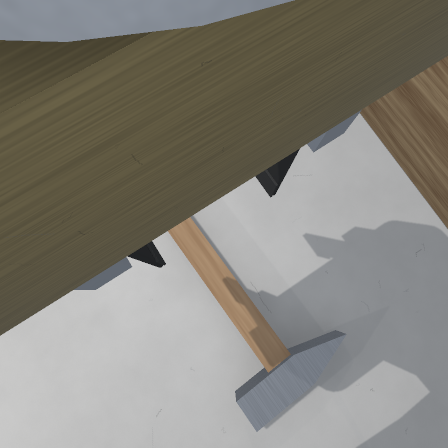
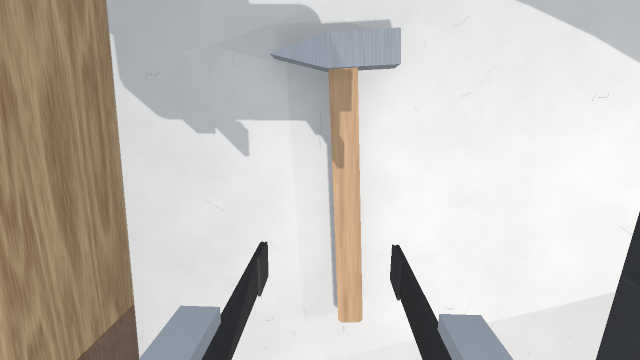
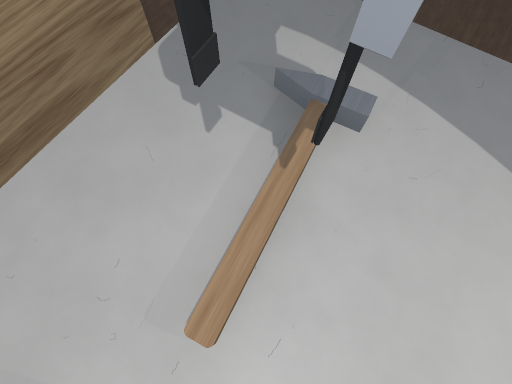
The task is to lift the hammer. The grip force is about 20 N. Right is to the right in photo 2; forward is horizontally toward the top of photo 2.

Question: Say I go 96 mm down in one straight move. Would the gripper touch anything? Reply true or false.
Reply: false
